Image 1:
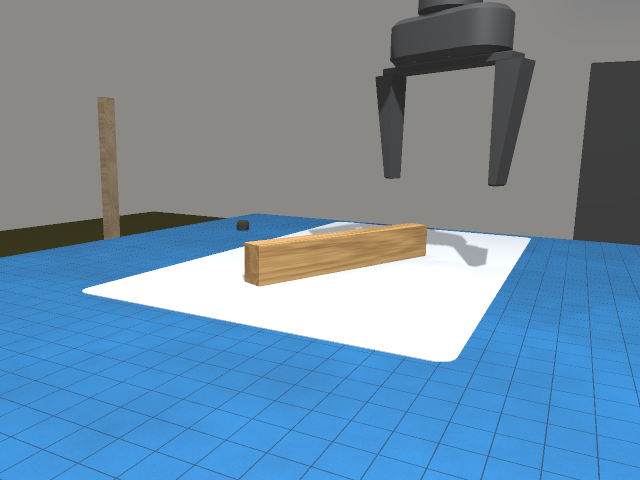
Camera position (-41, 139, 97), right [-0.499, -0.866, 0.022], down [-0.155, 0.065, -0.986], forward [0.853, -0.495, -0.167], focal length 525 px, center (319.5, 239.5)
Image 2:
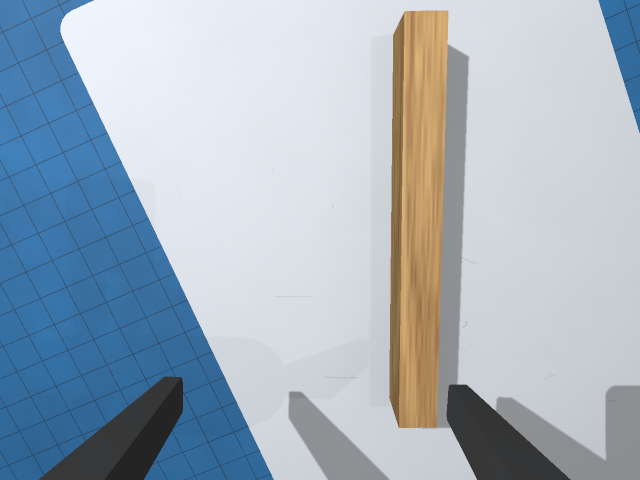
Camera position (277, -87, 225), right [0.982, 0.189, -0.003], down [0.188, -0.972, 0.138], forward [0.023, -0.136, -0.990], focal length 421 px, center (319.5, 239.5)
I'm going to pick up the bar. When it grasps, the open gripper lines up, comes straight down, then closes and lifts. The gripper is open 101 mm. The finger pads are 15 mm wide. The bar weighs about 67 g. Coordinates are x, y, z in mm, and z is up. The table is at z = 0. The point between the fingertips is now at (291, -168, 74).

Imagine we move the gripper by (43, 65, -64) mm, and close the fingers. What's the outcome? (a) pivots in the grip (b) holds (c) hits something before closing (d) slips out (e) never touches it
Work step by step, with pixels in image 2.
Open fingertips: (323, 229) and (520, 235)
Their height above the table: 10 mm
Way in: clear.
The fingers overlap it by 20 mm from their tips.
Width at the pads: 19 mm
Once gripped, the pads press on it head-on.
Weight: about 67 g
Center of mass: (414, 229), 2 mm horizontally from the middle of where it's gripped
The pads can hold that.
Answer: b

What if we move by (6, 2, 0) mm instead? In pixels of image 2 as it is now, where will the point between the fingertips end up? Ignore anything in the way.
(330, 395)

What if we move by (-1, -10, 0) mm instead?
(307, 421)

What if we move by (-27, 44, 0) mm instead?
(264, 272)

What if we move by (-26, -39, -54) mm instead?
(253, 403)

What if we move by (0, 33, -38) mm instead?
(329, 288)

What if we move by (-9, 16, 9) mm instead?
(297, 364)

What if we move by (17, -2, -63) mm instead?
(346, 345)

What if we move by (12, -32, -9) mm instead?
(329, 461)
